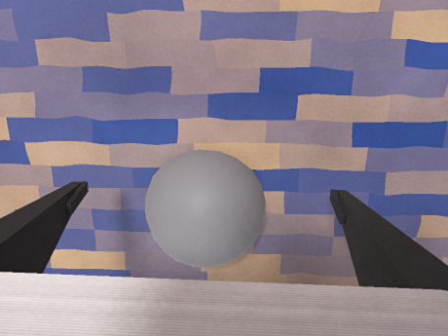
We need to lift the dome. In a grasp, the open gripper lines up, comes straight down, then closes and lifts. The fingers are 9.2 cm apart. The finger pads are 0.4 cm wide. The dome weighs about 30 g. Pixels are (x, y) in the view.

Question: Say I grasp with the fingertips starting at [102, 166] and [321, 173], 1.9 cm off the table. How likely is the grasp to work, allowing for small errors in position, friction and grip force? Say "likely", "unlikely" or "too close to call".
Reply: unlikely
